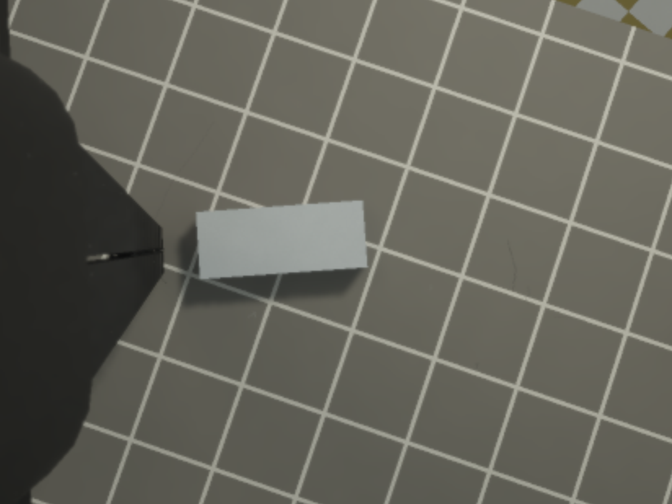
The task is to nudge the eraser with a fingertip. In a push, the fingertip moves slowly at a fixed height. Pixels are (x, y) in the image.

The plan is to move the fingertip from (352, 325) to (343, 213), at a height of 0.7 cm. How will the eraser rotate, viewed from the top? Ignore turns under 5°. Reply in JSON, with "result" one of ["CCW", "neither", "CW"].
{"result": "CCW"}
